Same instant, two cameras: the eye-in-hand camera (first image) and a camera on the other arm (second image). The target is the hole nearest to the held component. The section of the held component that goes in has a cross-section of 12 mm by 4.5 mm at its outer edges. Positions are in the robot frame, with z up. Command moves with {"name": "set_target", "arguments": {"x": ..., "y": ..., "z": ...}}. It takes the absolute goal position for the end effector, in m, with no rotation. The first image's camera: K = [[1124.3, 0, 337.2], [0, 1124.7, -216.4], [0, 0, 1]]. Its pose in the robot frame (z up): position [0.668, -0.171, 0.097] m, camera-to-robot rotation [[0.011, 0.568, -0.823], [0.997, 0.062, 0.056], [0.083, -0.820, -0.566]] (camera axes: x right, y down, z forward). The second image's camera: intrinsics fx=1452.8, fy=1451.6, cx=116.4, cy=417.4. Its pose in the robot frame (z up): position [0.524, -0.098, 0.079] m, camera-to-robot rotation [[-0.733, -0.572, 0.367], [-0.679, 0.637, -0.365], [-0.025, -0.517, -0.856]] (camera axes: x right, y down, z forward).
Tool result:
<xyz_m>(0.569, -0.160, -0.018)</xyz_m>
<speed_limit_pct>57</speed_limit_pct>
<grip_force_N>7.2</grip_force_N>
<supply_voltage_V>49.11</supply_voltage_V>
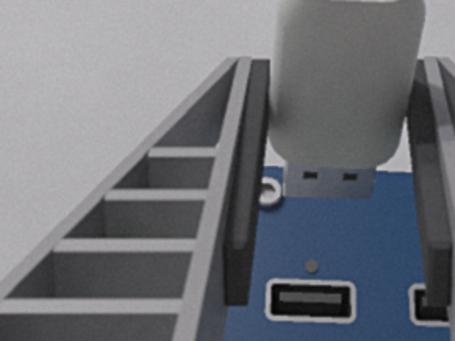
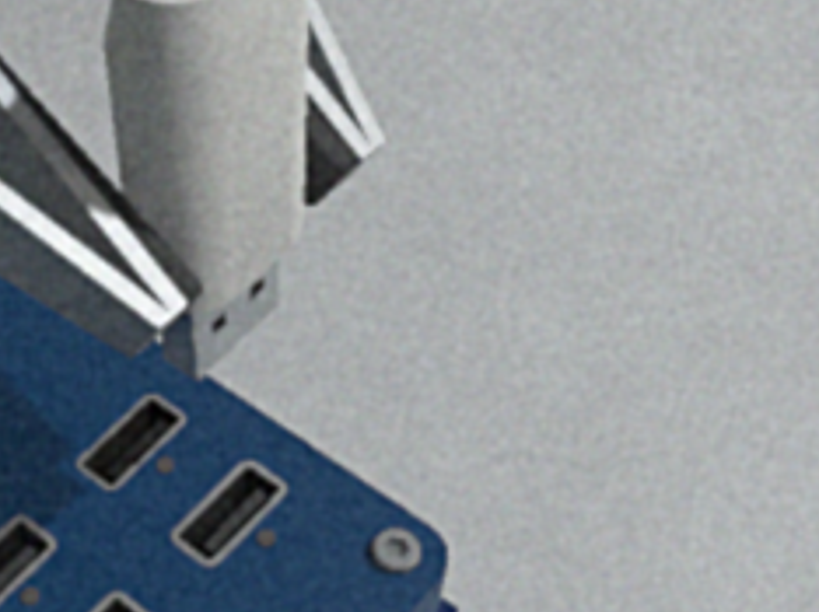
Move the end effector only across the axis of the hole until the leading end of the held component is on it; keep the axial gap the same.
{"name": "set_target", "arguments": {"x": 0.569, "y": -0.160, "z": -0.018}}
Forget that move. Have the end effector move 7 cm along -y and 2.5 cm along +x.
{"name": "set_target", "arguments": {"x": 0.594, "y": -0.230, "z": -0.018}}
